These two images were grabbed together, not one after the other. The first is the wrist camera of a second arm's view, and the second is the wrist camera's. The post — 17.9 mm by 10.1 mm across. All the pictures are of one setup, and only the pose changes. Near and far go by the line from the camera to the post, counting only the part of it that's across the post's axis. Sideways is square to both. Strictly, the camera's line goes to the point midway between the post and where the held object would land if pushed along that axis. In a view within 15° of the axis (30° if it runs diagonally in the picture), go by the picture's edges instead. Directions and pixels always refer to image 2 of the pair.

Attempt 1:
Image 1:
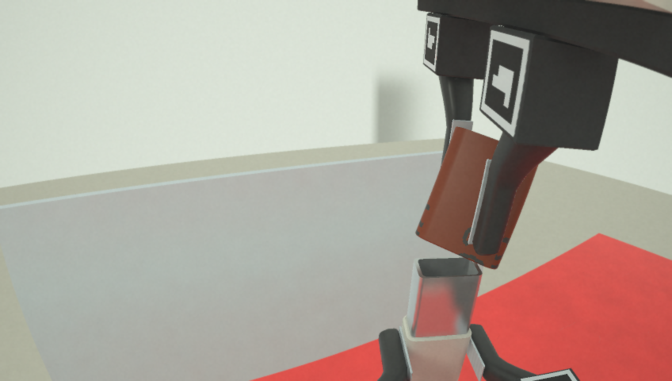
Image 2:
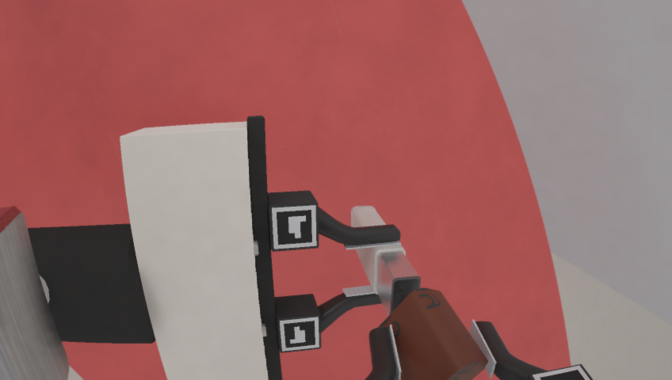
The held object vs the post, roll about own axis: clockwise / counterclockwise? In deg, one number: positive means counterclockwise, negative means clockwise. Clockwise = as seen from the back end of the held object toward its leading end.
-31

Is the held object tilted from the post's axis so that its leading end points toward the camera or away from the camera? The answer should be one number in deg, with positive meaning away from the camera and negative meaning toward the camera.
-24

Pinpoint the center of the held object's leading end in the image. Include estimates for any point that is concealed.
(409, 312)

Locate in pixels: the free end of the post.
(405, 299)

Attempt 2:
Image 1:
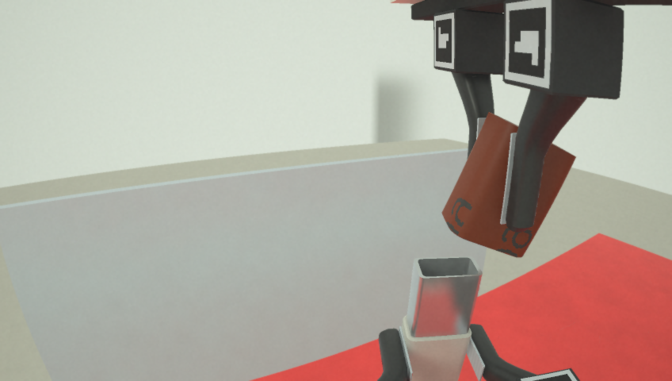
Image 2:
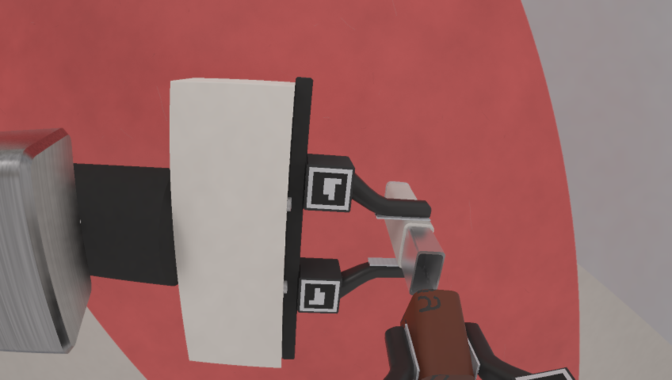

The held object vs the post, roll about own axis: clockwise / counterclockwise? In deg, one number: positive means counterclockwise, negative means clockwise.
-2

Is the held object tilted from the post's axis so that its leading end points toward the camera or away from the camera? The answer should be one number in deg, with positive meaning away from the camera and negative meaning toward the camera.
-17

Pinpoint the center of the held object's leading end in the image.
(428, 310)

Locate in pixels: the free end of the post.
(427, 274)
